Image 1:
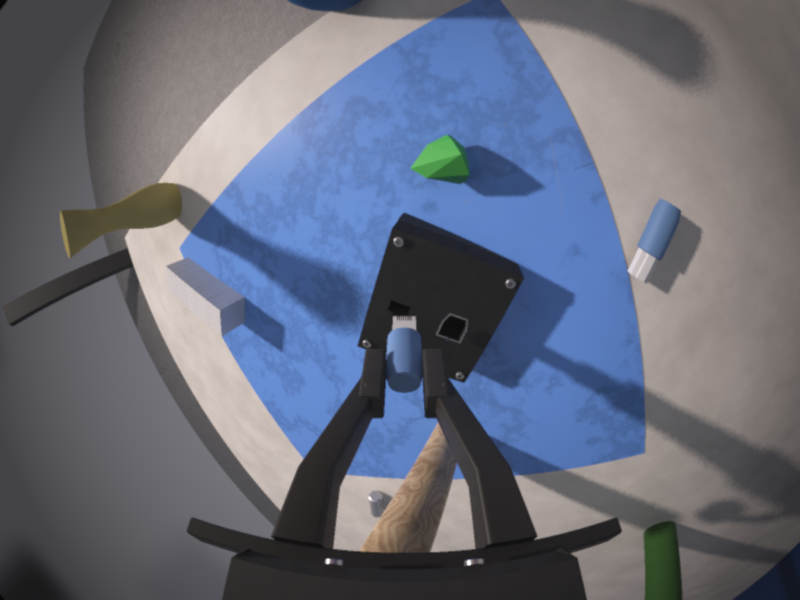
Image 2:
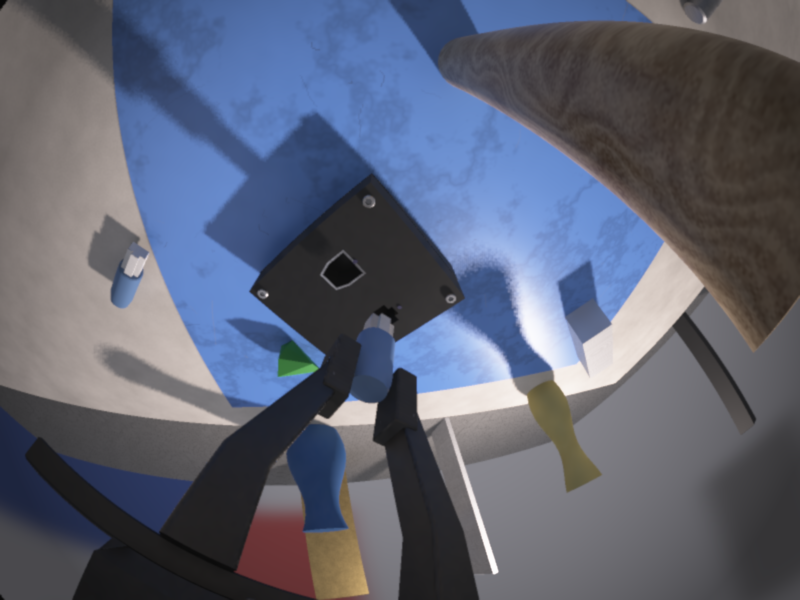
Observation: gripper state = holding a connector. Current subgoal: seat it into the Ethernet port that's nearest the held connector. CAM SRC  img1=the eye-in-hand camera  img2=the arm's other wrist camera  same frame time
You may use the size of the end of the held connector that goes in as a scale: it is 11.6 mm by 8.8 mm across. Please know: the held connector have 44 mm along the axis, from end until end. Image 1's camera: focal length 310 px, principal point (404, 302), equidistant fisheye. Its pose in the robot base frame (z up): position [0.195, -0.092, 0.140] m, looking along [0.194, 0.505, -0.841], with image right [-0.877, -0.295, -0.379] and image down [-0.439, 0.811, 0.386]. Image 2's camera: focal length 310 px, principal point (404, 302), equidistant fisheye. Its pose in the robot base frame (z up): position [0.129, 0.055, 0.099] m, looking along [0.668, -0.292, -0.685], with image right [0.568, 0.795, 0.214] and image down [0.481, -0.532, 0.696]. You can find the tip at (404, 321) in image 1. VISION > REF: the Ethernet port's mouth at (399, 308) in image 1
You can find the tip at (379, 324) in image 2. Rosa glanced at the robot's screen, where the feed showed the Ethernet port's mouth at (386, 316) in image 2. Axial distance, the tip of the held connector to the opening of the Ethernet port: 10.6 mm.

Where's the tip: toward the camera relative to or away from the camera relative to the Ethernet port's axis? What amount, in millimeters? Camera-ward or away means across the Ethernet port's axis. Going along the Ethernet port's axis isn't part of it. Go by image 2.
Toward, 3.4 mm

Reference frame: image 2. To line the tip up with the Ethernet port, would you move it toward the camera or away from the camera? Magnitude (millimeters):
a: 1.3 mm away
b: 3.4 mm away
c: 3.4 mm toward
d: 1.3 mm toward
b

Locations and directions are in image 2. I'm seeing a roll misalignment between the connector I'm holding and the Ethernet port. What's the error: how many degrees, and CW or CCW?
17° CCW

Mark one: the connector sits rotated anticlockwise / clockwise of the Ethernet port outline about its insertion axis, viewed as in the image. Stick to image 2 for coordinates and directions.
anticlockwise

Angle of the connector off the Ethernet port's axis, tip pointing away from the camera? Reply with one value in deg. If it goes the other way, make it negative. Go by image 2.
8
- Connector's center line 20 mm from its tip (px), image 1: (404, 345)
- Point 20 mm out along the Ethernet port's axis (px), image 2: (387, 343)
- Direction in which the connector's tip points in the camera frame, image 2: [0.03, -0.45, 0.89]
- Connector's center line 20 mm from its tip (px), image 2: (374, 349)
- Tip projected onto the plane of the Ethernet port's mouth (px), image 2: (379, 310)
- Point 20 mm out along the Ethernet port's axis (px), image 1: (392, 328)
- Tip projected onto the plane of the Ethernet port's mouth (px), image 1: (407, 311)

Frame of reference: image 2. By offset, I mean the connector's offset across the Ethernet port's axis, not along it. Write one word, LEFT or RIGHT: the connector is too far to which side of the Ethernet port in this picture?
LEFT

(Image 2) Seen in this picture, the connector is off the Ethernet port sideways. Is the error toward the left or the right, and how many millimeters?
Toward the left, 3.2 mm

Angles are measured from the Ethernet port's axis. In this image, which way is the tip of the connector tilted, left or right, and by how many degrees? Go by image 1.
Left, 10 degrees

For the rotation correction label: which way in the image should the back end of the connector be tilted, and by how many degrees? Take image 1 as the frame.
Left, 10°
